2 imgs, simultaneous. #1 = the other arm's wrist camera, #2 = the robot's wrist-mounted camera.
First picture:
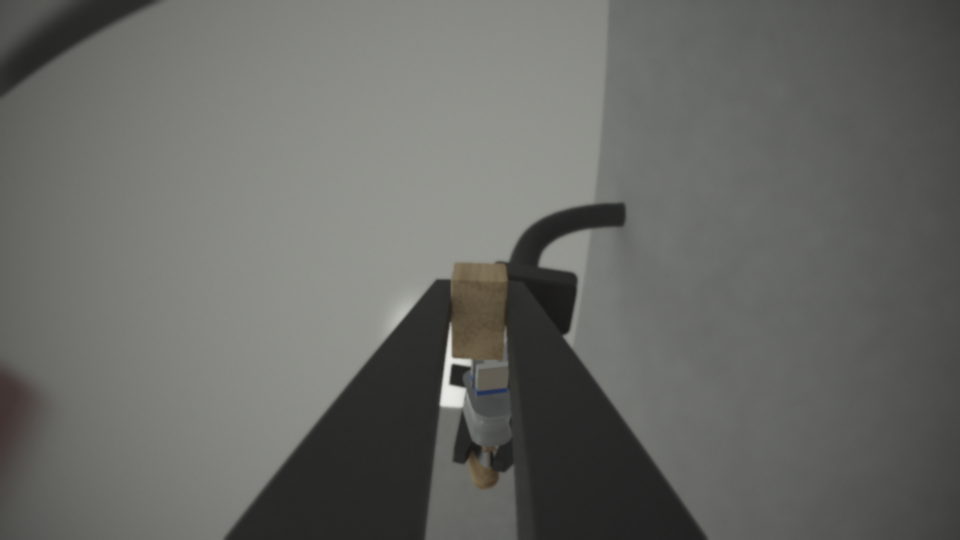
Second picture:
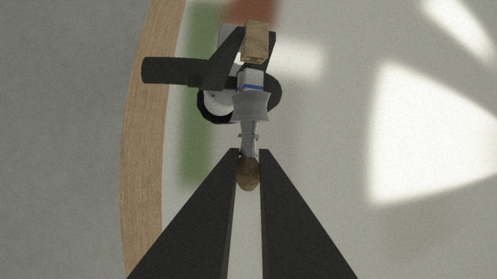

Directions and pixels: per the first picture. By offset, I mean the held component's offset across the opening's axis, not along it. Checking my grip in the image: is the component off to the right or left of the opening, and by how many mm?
Right, 4.1 mm
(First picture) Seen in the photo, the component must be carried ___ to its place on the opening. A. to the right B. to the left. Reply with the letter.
B
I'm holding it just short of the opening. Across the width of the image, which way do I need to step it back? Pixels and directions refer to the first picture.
To the left.
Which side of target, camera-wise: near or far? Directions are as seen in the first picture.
Far.
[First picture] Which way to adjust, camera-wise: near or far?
Near.
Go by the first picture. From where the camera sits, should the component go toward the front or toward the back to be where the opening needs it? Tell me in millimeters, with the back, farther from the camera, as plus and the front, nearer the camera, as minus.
-11.9 mm
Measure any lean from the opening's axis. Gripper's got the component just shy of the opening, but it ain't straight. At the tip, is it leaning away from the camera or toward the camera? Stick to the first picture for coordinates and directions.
Toward
